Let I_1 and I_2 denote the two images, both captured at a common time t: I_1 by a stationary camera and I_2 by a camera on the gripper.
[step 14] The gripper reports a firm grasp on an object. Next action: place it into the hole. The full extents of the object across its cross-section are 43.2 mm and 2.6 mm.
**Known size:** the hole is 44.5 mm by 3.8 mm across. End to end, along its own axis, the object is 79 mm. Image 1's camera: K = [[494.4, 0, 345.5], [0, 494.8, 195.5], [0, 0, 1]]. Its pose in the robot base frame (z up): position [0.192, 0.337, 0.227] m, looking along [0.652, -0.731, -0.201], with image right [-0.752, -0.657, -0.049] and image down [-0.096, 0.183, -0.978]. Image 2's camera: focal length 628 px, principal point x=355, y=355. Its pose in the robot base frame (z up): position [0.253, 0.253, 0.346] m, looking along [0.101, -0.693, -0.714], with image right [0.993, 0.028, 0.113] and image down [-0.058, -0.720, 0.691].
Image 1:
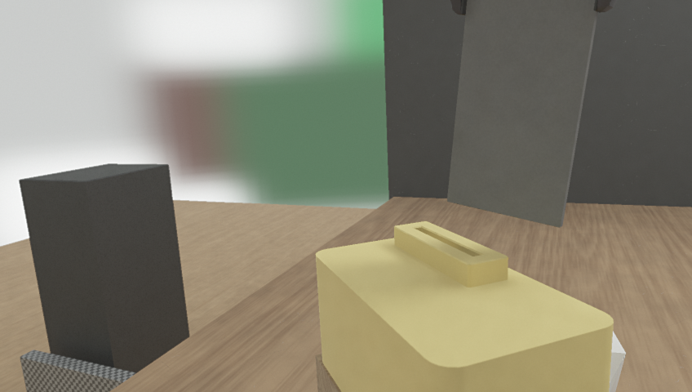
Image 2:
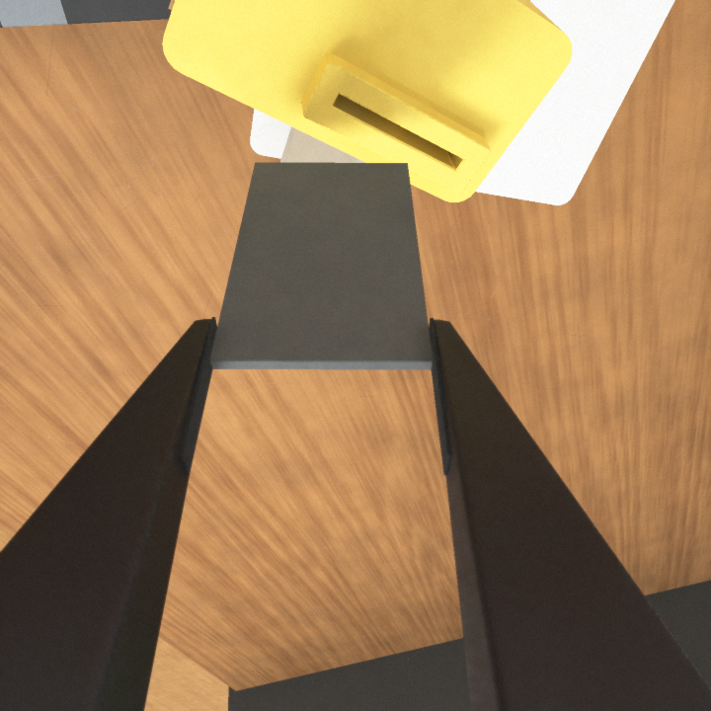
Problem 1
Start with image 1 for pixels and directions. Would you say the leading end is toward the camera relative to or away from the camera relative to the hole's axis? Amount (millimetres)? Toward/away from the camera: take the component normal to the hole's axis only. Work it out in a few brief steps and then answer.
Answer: Image 1: leading end at x=500, y=213, hole at x=444, y=239
Image 2: leading end at x=331, y=166, hole at x=400, y=134
Let g be the gap along the axis, d the offset away from image 1's camera, and s the offset to the right in image 1
s ≈ 20.9 mm
In image 1 it looks 9.8 mm out along the axis: 0.96 g + 0.29 d - 0.02 s = 9.8
In image 2 it looks 0.4 mm out along the axis: 0.45 g + 0.89 d + 0.05 s = 0.4
Solving: g = 12.8 mm, d = -7.2 mm
=> toward, 7.2 mm
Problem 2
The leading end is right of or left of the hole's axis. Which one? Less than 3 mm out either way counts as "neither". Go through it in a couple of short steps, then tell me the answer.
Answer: Leading end at x=500, y=213, hole at x=444, y=239
Gap along the axis ≈ 12.7 mm
Pushed straight in, it lands at x=500, y=246
Its miss has a component of 56.0 px right
Scale that way ≈ 2.67 px/mm
Offset = 56.0 / 2.67 = 21.0 mm
=> right
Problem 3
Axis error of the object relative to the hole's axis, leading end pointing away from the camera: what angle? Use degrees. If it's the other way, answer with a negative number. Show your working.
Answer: If it were straight, the object would be seen about 76° from end-on
It's seen about 74° from end-on
Its tail end leans 76 - 74 = 2° toward the camera, so its leading end points away from the camera
=> 2
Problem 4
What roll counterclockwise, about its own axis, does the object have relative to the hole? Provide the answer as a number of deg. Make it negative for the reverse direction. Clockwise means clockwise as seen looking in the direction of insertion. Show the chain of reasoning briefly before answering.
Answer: Across its leading end, its midline runs from x=448, y=201 to x=561, y=227
Matched to the hole, that would run from x=467, y=197 to x=542, y=232
So it's rolled about 29° counterclockwise
=> 29
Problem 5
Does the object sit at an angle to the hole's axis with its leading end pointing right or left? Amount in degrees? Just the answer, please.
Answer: left, 6°
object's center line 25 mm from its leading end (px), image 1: x=509, y=146
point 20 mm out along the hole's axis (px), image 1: x=443, y=190
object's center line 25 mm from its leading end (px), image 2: x=329, y=214
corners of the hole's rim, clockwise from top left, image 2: x=338, y=94, x=463, y=159, x=456, y=170, x=332, y=106
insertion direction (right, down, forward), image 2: [-0.11, -0.69, 0.71]
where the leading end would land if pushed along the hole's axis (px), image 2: x=327, y=146
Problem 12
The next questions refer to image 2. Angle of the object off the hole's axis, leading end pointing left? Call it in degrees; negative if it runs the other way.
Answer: -6
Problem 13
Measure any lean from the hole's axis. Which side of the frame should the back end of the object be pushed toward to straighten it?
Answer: Right
